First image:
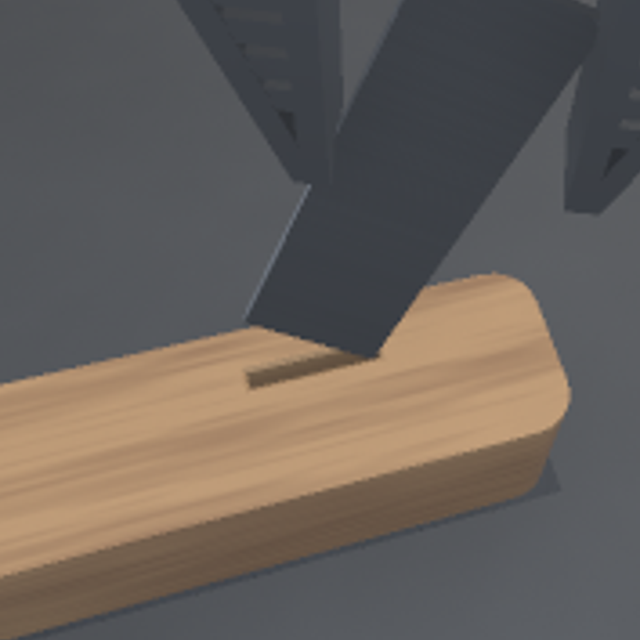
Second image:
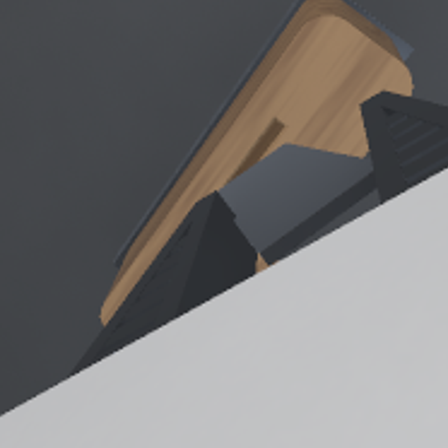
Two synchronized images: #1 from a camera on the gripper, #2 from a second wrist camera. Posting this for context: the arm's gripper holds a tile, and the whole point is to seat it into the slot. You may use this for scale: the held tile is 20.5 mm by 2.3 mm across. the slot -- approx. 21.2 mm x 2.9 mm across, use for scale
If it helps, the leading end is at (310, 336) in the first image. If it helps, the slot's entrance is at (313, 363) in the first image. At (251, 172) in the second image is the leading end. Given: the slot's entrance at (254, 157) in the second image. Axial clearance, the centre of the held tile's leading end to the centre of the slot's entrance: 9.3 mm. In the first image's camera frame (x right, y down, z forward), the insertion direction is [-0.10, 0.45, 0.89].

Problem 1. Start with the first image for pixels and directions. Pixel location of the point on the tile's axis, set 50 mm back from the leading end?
(442, 114)
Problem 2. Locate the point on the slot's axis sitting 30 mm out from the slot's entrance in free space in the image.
(301, 265)
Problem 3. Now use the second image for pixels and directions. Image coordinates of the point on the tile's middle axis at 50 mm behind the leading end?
(296, 196)
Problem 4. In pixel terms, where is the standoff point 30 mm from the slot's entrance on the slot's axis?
(244, 211)
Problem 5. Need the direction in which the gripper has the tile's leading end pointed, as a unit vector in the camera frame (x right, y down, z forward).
[-0.21, -0.12, 0.97]
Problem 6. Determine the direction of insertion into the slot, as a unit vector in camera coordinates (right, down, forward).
[0.01, -0.42, 0.91]
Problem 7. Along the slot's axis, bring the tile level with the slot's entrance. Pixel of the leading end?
(254, 157)
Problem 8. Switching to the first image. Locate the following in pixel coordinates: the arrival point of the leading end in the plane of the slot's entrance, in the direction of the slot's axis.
(313, 363)
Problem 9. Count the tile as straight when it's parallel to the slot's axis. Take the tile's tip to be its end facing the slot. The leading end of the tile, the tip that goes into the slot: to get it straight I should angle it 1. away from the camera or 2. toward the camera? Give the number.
1
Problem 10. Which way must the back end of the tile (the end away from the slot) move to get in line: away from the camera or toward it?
Toward it
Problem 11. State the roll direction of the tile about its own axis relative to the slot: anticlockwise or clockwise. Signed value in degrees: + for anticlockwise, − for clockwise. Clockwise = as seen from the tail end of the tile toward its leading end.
-21.6
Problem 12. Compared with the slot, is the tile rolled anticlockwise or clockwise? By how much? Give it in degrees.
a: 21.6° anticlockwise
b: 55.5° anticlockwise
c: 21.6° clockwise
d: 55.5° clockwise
c
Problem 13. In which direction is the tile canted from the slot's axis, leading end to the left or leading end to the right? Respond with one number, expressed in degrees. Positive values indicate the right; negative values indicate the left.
-21.5
